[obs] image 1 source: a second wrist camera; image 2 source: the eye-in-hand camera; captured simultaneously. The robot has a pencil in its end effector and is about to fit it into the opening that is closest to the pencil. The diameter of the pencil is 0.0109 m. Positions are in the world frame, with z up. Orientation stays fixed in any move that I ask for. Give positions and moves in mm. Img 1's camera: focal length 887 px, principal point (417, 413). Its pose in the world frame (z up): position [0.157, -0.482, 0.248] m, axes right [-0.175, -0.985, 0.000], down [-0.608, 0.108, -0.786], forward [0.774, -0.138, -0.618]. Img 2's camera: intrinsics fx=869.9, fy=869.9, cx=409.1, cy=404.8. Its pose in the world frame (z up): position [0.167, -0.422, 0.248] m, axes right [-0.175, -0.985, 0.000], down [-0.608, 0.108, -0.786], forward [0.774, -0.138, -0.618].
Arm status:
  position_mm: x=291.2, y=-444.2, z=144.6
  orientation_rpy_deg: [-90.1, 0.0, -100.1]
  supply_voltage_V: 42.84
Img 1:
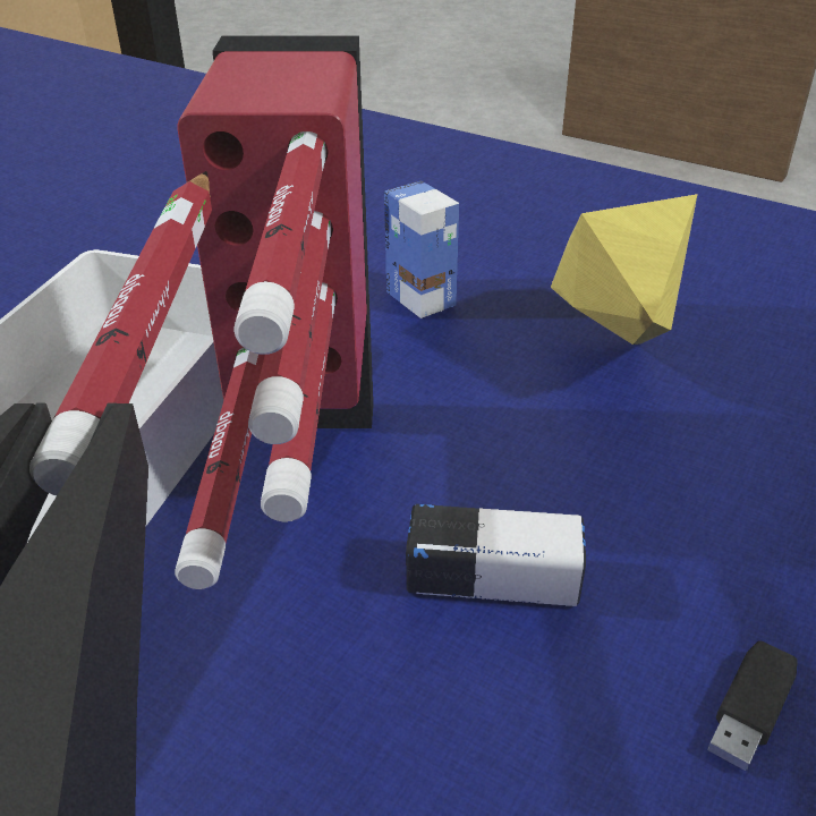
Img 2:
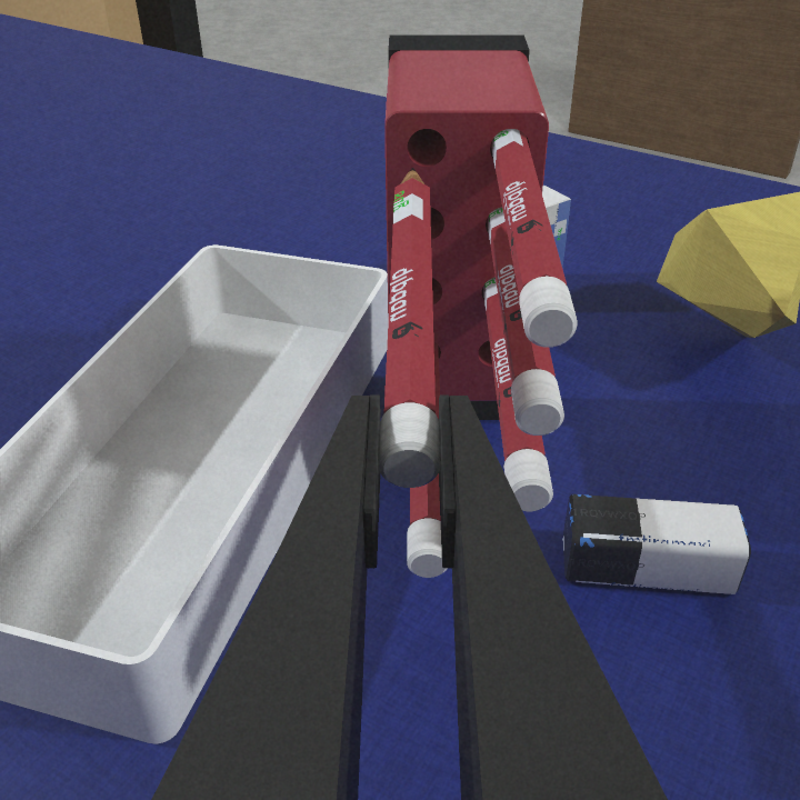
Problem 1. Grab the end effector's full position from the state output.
x=291.2, y=-444.2, z=144.6
